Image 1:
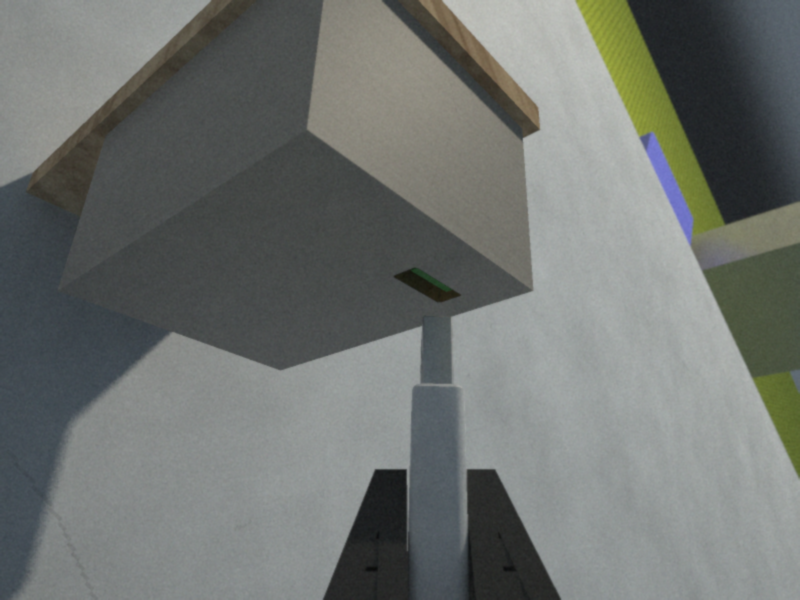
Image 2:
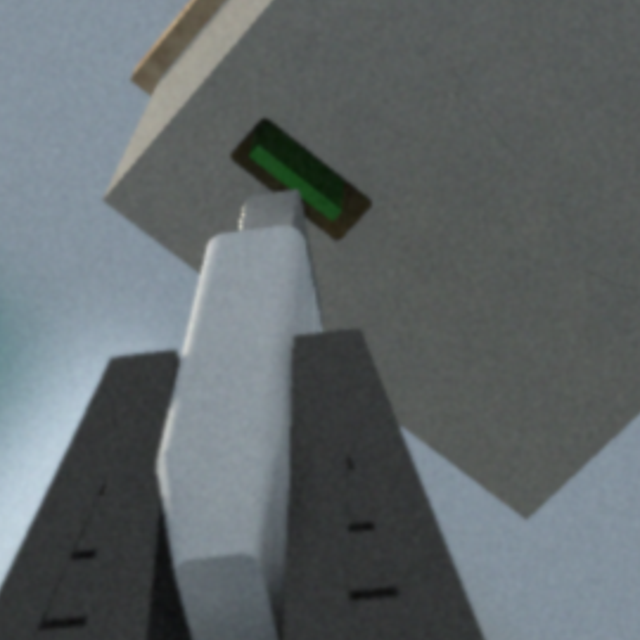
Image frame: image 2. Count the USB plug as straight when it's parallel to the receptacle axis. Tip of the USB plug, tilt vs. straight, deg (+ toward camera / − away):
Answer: 3°
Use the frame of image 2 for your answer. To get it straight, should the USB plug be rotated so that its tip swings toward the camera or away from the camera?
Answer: Away from the camera
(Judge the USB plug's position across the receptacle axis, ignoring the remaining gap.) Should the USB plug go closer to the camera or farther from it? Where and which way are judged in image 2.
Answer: Closer
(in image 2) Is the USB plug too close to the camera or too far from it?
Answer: Too far
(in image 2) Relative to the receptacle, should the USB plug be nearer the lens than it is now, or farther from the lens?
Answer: Nearer
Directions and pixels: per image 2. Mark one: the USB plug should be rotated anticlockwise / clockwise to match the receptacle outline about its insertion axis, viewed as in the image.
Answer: anticlockwise
